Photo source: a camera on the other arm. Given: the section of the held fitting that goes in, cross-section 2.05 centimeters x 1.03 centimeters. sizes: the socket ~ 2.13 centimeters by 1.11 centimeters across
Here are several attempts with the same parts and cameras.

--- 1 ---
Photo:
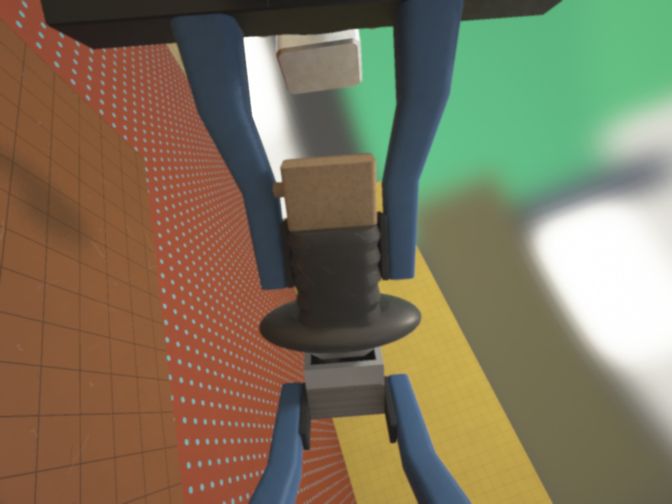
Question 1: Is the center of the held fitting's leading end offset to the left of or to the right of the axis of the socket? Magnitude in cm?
0.00 cm
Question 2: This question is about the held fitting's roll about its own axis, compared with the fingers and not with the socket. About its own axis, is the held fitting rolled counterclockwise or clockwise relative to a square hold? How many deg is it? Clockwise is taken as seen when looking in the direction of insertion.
0°
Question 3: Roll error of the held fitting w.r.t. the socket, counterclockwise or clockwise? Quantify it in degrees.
0°
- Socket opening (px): (342, 350)
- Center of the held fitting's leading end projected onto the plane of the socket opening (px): (342, 350)
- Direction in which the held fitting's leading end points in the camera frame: [0.07, 0.89, 0.45]

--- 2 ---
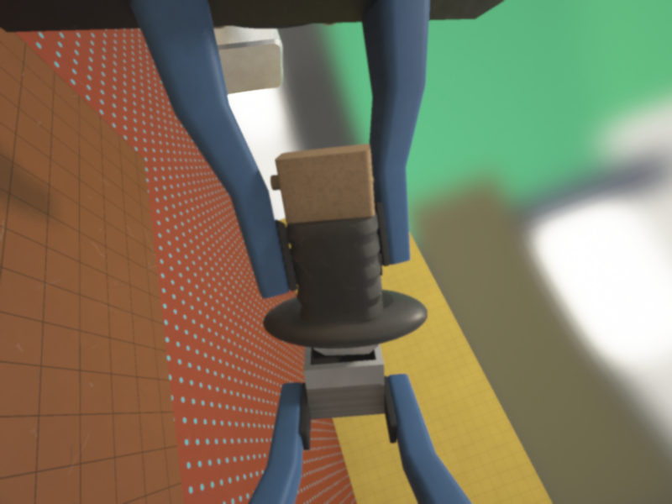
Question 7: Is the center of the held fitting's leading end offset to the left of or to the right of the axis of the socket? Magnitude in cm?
Right, 0.17 cm
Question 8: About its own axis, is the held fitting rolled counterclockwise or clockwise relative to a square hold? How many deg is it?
Clockwise, 25°
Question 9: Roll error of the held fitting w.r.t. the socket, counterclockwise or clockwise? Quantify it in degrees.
Clockwise, 6°
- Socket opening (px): (342, 350)
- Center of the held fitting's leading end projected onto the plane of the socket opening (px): (347, 352)
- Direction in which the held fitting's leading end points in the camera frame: [0.11, 0.90, 0.43]

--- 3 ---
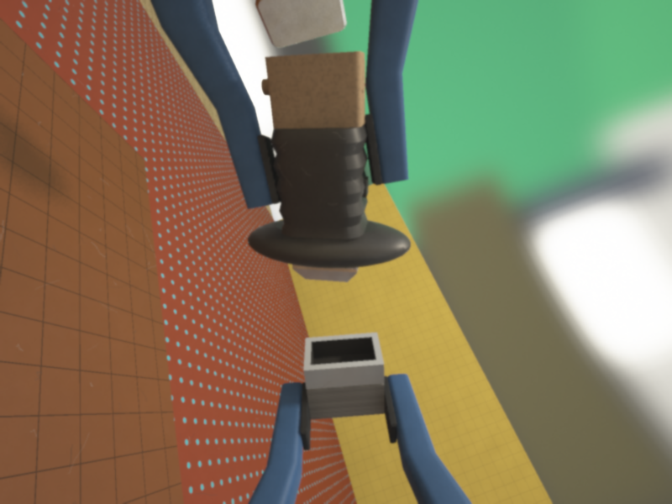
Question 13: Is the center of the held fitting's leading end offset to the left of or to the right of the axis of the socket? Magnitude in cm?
Left, 0.25 cm
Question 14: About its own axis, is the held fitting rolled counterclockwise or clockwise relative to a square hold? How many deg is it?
Clockwise, 13°
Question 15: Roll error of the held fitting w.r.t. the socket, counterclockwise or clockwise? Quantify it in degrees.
Clockwise, 13°
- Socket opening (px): (342, 350)
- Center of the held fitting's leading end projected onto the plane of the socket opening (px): (333, 332)
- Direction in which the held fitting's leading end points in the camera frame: [0.04, 0.89, 0.45]

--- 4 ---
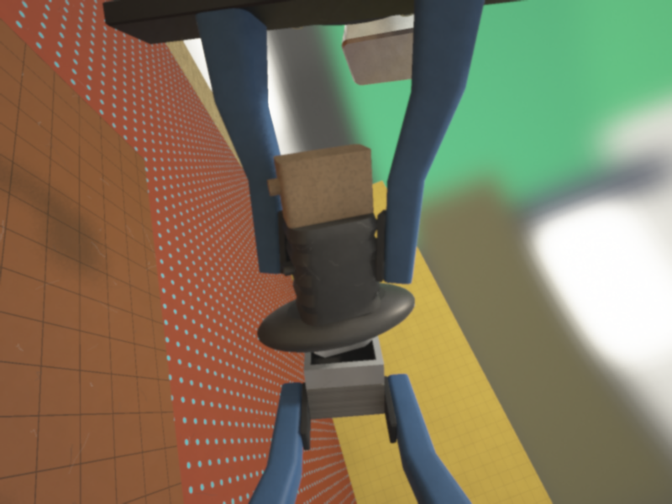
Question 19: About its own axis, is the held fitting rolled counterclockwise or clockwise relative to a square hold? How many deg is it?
Counterclockwise, 31°
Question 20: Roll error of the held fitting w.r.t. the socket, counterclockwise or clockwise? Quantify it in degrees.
Counterclockwise, 14°
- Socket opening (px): (342, 350)
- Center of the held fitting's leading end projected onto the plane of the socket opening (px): (342, 349)
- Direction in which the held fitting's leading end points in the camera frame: [0.09, 0.89, 0.45]

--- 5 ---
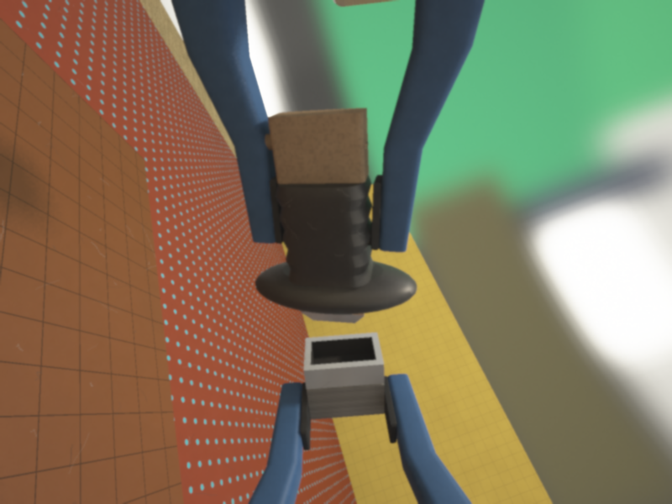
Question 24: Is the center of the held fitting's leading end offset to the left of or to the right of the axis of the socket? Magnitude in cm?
Left, 0.13 cm
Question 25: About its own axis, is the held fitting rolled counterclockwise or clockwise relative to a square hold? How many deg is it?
0°
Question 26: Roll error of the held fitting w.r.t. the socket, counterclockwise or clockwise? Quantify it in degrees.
Clockwise, 13°
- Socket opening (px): (342, 350)
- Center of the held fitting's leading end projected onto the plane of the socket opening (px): (338, 341)
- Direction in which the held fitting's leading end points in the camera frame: [0.07, 0.88, 0.47]

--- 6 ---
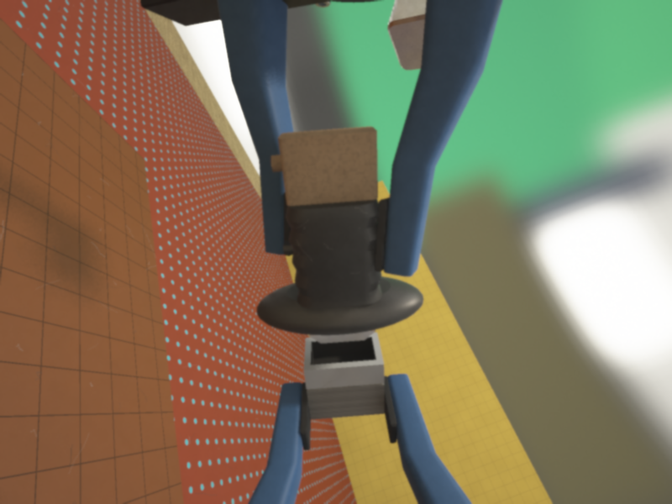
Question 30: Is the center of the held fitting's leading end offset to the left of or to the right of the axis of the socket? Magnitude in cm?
Right, 0.03 cm
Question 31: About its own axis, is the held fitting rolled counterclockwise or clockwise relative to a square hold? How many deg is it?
Counterclockwise, 28°
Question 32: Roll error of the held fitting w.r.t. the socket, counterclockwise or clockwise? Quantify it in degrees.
0°
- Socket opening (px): (342, 350)
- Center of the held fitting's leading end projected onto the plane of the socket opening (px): (343, 350)
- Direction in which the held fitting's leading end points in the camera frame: [0.07, 0.89, 0.44]

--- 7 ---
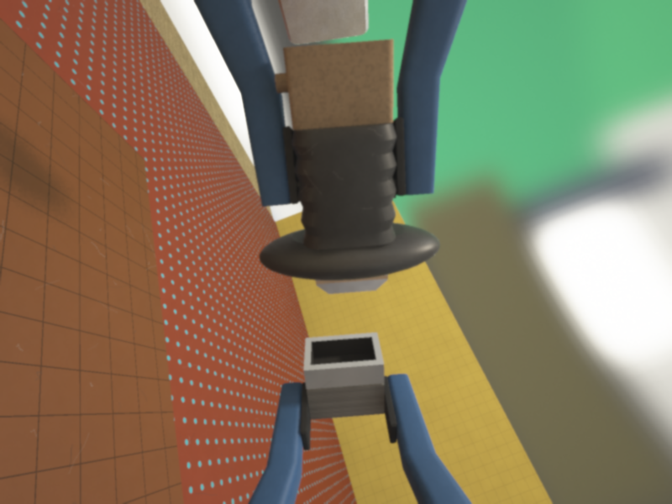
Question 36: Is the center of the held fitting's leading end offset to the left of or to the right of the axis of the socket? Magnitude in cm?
Right, 0.42 cm
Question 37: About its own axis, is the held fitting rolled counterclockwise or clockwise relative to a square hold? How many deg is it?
0°
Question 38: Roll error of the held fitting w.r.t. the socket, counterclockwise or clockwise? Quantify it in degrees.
0°
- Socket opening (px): (342, 350)
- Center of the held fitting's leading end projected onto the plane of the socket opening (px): (354, 348)
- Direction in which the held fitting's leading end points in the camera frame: [0.07, 0.89, 0.45]

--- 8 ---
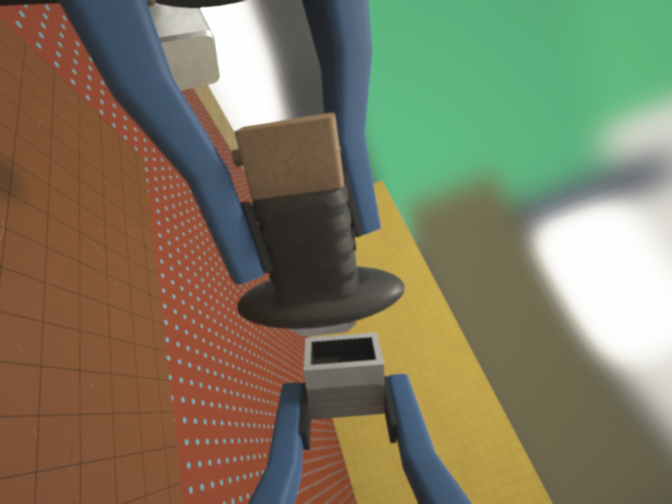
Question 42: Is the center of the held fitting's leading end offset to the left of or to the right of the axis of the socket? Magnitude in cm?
Left, 0.47 cm
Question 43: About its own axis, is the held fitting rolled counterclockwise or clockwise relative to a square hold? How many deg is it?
Clockwise, 32°
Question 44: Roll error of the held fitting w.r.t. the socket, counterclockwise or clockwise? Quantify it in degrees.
Clockwise, 2°
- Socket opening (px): (342, 350)
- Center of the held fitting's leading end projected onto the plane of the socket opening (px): (328, 351)
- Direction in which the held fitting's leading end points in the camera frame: [0.14, 0.88, 0.45]
